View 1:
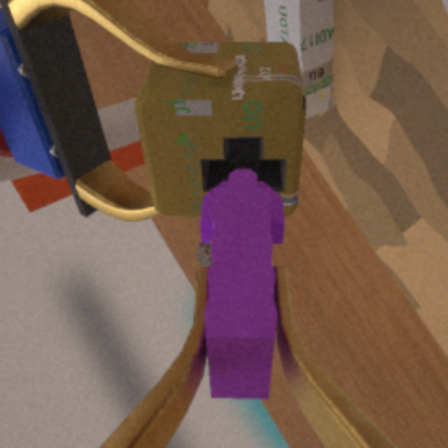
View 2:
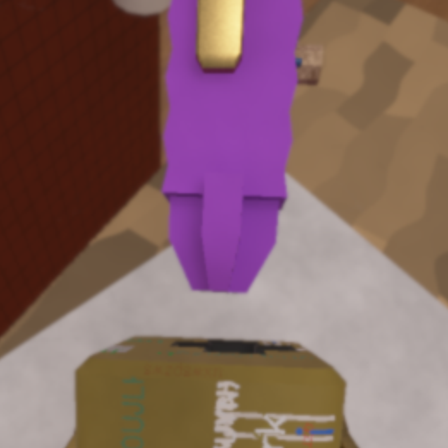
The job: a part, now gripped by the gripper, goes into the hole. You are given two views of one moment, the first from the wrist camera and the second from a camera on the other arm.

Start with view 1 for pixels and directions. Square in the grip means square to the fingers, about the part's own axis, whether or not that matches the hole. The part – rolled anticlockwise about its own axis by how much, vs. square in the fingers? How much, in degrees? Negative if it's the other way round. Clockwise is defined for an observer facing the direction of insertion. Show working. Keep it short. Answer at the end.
Across its tip, its midline runs from (223, 186) to (262, 186)
Square in the fingers, that would run from (223, 186) to (262, 186)
So it's rolled about 0°
=> 0
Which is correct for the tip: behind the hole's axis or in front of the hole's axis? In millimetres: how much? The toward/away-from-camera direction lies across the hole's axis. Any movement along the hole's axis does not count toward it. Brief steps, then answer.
View 1: tip at (243, 186), hole at (243, 176)
View 2: tip at (219, 292), hole at (233, 345)
Let g be the gap along the axis, d the offset away from view 1's camera, and s the offset to the right in view 1
s ≈ -0.1 mm
In view 1 it looks 3.1 mm out along the axis: 0.53 g + 0.85 d = 3.1
In view 2 it looks 11.8 mm out along the axis: 0.99 g + 0.1 s = 11.8
Solving: g = 11.9 mm, d = -3.8 mm
=> In front, 3.8 mm
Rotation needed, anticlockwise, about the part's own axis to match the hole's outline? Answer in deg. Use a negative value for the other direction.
1
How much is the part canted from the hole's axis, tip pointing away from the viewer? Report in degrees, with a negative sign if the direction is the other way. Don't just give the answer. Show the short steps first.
If it were straight, the part would be seen about 34° from end-on
It's seen about 34° from end-on
Its tail end leans 34 - 34 = 0°
=> 0
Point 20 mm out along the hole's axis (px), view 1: (242, 212)
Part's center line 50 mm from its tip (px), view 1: (241, 312)
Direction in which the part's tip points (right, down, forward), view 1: [0.02, -0.73, 0.68]
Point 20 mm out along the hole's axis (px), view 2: (238, 254)
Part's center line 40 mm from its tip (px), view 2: (231, 93)
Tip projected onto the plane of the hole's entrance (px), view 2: (217, 345)
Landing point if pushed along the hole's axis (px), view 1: (243, 165)
